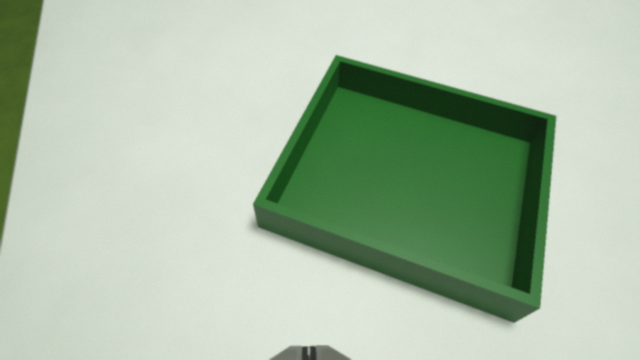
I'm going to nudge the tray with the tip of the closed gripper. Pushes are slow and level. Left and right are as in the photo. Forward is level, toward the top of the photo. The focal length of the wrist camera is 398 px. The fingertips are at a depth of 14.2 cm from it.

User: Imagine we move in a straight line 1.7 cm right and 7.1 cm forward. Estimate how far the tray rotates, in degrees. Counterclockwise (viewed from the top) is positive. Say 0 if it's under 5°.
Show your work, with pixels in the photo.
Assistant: The push goes from (308, 350) to (347, 182).
In the photo, it goes mostly up.
The center of mass is at (410, 174). Projected to the push's height, it's at (414, 163).
The push's line passes left of the center of mass.
Pushing up, left of the center of mass, turns it clockwise.
Answer: -14

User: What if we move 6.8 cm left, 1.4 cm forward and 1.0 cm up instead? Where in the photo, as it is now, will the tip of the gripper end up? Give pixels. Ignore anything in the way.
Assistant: (114, 301)

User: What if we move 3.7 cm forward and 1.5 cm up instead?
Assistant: (310, 237)
